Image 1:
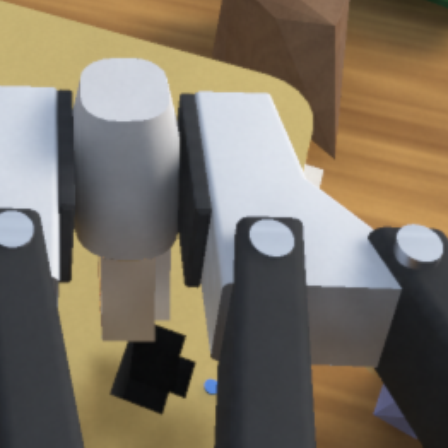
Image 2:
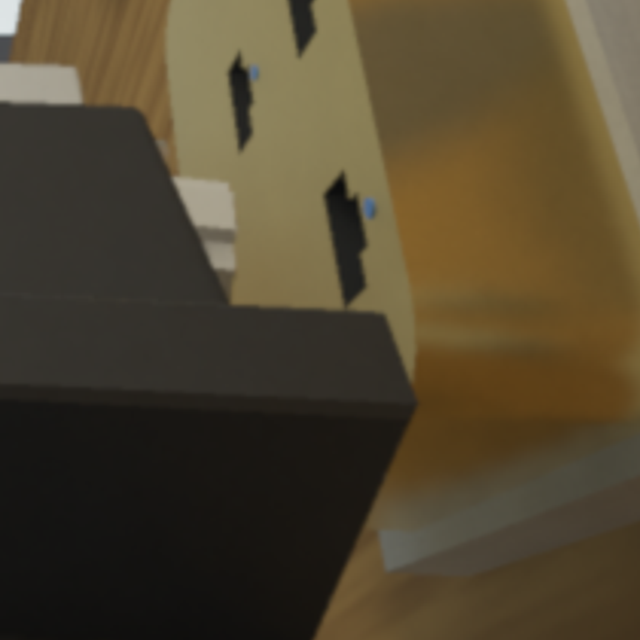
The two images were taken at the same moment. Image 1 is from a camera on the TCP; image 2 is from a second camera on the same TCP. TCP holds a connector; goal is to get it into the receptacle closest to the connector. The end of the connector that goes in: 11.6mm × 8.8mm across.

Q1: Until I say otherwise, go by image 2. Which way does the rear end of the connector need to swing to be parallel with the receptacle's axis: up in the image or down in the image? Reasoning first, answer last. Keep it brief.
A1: Tip at (230, 246)
10 mm back along its center line: (133, 234)
If it were straight, that would be at (134, 242)
The difference has a component of 7.2 px up in the image
At about 9.8 px/mm, that's 7.2 / 9.8 = 0.7 mm
Its rear end leans asin(0.7 / 10) = 4° that way, so its tip points down in the image
Final answer: down
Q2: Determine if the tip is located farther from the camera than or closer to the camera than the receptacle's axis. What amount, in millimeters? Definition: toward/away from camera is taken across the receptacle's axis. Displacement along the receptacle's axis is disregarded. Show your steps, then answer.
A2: Image 2: tip at (230, 246), receptacle at (344, 238)
Image 1: tip at (125, 306), receptacle at (148, 364)
Let g be the gap along the axis, d the offset away from image 2's camera, and s the offset downward in image 2
s ≈ 1.3 mm
In image 2 it looks 11.3 mm out along the axis: 0.94 g + 0.33 d = 11.3
In image 1 it looks -3.9 mm across the axis (right is positive): -0.87 d - 0.49 s = -3.9
Solving: g = 10.7 mm, d = 3.8 mm
Final answer: 3.8 mm farther
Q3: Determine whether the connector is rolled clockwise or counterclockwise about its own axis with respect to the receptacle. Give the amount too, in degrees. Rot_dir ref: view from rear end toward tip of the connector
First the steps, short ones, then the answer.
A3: Across its tip, its midline runs from (226, 204) to (233, 291)
Matched to the receptacle, that would run from (229, 194) to (230, 301)
So it's rolled about 20° counterclockwise
Final answer: 20° counterclockwise
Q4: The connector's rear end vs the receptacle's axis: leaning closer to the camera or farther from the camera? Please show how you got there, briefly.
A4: If it were straight, the connector would be seen about 75° from end-on
It's seen about 83° from end-on
Its rear end leans 83 - 75 = 8° farther from the camera, so its tip points closer to the camera
Final answer: farther
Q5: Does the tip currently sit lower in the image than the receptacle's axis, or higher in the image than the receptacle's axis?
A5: lower
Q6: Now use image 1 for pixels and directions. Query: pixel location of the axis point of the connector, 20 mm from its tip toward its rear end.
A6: (124, 188)
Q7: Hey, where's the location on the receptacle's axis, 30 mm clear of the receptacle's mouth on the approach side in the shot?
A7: (166, 220)
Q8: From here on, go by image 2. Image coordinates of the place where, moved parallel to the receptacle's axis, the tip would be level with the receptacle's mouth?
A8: (332, 251)
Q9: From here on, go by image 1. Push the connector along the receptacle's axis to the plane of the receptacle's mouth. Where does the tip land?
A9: (121, 353)
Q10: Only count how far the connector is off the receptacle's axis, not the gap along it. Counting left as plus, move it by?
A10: -3.8 mm
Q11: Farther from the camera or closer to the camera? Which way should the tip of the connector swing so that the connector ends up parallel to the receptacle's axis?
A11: farther
